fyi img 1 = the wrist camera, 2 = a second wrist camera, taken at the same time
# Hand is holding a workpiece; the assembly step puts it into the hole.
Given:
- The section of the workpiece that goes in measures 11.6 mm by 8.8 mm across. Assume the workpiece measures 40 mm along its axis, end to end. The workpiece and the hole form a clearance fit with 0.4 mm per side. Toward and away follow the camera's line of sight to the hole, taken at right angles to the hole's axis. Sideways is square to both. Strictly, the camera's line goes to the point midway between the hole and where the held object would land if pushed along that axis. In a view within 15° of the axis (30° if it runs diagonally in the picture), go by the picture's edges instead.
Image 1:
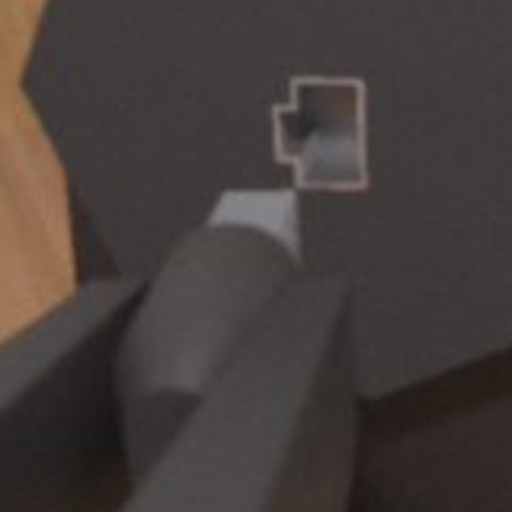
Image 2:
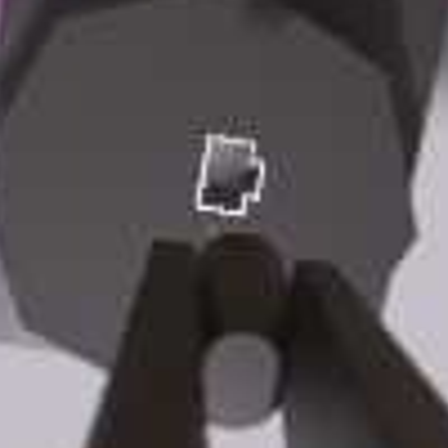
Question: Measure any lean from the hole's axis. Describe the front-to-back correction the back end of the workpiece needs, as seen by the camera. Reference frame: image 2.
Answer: Leaning away from the camera
